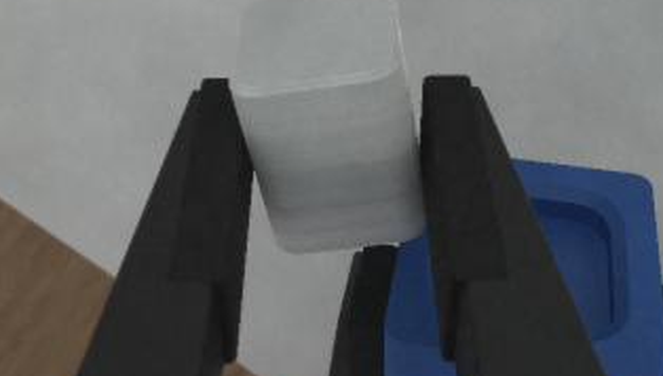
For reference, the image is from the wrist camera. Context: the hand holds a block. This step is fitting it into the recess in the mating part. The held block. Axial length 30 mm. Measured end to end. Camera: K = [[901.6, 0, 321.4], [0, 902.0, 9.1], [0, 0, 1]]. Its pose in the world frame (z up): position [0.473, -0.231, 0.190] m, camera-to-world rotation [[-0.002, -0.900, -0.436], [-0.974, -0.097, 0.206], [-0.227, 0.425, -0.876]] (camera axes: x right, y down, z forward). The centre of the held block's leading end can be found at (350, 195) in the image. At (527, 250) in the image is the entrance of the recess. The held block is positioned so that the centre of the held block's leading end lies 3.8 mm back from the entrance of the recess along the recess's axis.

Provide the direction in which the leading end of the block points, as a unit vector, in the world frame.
[-0.98, -0.14, -0.16]

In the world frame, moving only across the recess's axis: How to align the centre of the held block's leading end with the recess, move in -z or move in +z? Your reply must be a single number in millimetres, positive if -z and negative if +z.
-2

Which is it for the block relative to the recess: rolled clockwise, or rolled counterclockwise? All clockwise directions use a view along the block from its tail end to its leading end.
Counterclockwise

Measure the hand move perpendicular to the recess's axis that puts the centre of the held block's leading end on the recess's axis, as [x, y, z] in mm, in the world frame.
[-0.3, -26.3, 2.1]

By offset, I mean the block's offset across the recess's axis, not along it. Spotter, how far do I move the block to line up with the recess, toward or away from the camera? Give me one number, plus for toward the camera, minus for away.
+4 mm

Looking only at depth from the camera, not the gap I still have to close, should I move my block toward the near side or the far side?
Toward the near side.

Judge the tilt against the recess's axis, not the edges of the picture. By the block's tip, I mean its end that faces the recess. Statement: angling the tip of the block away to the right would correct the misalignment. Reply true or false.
false

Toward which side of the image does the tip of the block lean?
Right

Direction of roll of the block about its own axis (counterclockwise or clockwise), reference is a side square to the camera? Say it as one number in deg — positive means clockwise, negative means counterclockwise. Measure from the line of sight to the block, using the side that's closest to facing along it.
8
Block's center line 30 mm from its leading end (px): (314, 32)
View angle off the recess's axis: 41°
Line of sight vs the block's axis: 46°
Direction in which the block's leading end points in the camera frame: [0.18, 0.82, 0.54]
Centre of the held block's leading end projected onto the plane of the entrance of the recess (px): (351, 213)
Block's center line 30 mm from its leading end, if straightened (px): (345, 35)
